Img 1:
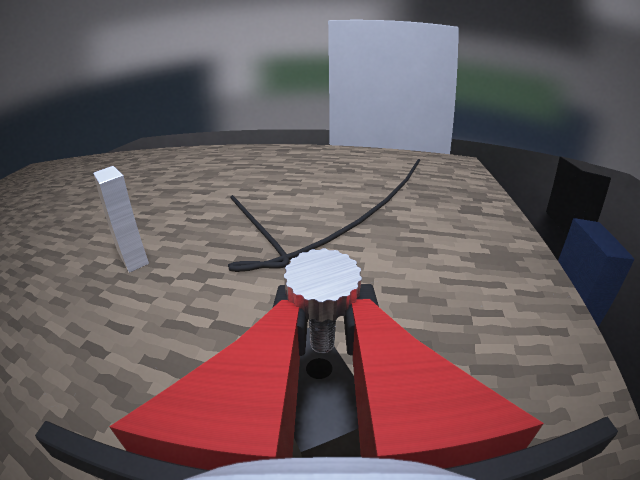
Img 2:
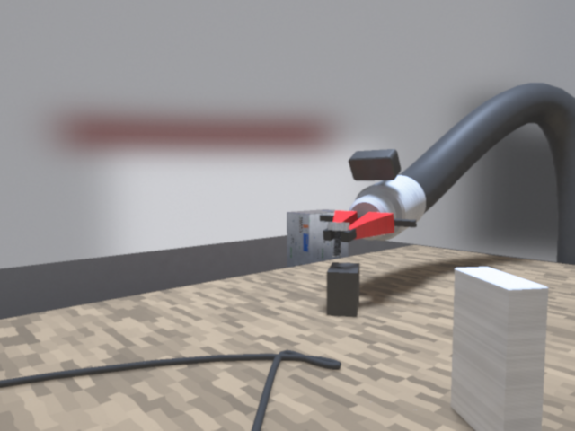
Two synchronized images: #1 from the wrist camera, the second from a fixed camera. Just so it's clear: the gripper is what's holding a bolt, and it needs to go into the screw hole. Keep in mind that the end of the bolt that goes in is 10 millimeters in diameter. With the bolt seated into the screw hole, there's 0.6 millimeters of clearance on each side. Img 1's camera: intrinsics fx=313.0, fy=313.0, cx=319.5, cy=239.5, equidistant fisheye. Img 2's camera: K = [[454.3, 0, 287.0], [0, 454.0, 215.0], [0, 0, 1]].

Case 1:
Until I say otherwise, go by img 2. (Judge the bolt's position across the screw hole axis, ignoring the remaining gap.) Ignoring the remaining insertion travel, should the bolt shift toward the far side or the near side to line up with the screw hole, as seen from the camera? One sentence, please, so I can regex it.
It should shift toward the far side.
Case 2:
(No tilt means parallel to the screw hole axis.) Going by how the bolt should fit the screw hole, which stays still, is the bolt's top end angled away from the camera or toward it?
The top end is angled 6 degrees away from the camera.
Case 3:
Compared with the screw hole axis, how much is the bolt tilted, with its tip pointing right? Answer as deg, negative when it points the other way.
-2
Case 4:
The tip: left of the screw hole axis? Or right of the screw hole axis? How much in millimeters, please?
Left, 2.6 mm
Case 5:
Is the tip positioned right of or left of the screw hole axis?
Left
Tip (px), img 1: [322, 343]
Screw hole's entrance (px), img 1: [319, 368]
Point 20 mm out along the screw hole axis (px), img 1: [318, 337]
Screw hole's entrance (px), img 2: [339, 267]
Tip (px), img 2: [337, 256]
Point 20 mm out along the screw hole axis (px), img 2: [339, 250]
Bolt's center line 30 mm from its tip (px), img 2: [338, 229]
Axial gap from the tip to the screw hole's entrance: 13.1 mm
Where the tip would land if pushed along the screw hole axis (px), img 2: [336, 268]
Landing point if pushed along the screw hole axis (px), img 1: [322, 363]
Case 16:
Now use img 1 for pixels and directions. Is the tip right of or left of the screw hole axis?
Right
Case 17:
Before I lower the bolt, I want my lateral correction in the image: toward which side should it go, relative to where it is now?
The left.
